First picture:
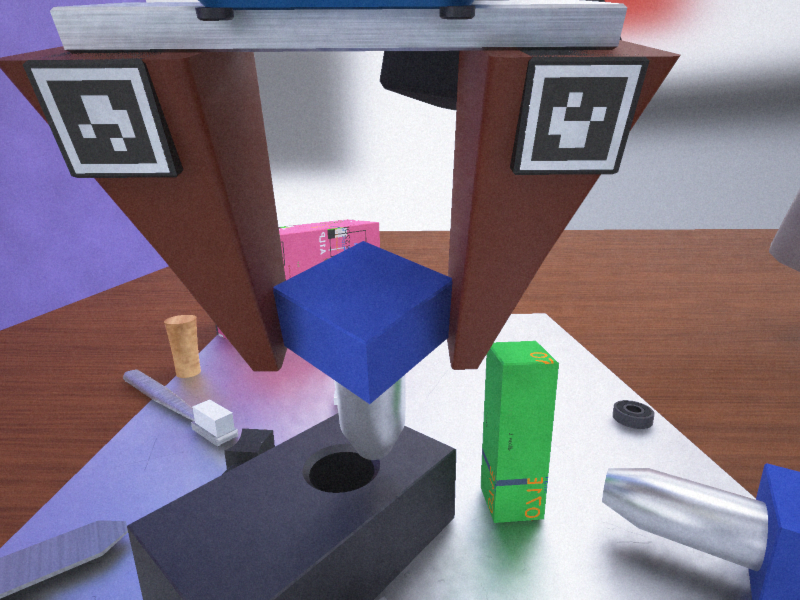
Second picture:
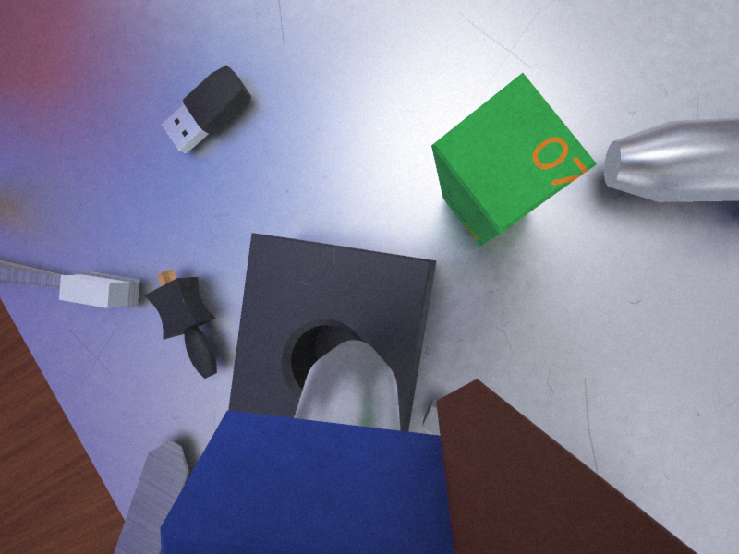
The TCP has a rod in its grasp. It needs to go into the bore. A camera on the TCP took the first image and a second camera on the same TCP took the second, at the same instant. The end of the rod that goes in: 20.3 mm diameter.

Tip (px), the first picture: (374, 444)
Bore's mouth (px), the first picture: (341, 466)
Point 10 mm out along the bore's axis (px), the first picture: (340, 440)
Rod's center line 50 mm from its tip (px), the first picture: (366, 322)
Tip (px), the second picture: (354, 361)
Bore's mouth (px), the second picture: (325, 365)
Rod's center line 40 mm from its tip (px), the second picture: (339, 492)
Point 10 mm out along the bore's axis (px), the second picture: (312, 375)
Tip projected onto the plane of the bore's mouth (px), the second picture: (363, 353)
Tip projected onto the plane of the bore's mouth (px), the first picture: (374, 470)
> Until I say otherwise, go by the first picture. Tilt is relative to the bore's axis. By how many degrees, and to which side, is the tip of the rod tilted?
2° to the right
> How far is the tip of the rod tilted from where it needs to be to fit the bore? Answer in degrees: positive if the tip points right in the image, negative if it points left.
+2°
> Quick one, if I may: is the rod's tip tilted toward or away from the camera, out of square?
Away
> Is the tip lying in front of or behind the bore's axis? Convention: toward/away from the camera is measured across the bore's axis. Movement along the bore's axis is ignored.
In front
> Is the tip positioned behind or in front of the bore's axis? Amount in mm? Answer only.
In front, 3.6 mm
